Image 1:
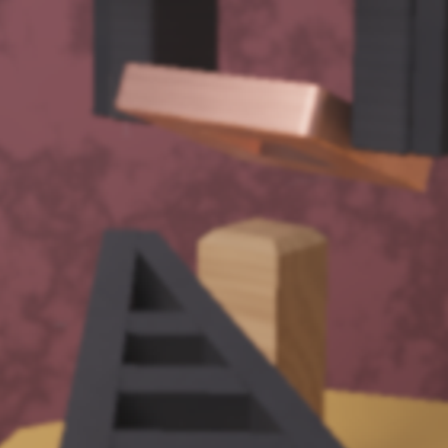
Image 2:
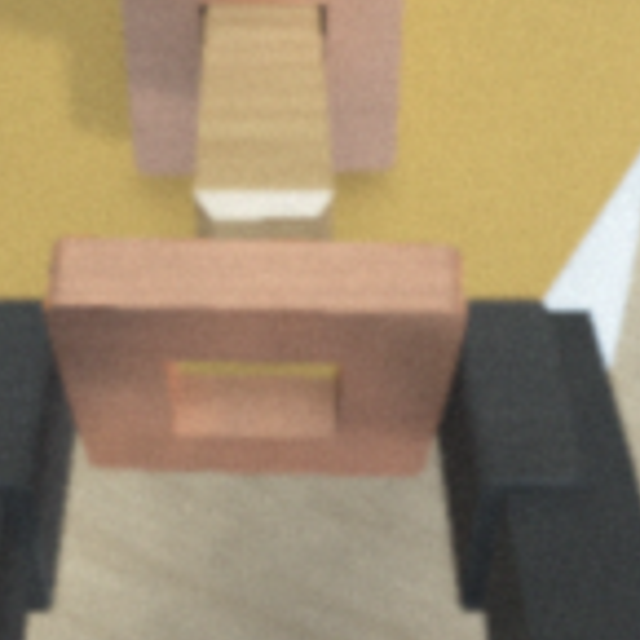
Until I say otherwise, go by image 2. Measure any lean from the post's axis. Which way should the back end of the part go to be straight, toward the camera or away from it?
Toward the camera, by 20°.
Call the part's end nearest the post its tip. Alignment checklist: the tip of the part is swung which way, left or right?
right
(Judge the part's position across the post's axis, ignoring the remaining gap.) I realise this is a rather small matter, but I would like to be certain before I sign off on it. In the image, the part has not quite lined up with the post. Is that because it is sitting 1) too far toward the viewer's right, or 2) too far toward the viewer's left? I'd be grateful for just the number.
2
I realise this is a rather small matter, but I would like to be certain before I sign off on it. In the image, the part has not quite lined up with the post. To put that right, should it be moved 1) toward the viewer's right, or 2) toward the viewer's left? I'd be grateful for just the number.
1
